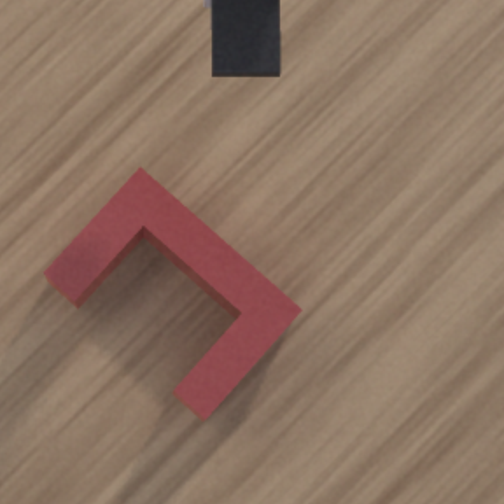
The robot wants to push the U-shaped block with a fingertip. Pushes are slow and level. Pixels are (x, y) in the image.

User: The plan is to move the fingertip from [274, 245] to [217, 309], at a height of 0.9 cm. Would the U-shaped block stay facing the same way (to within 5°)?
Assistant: No.
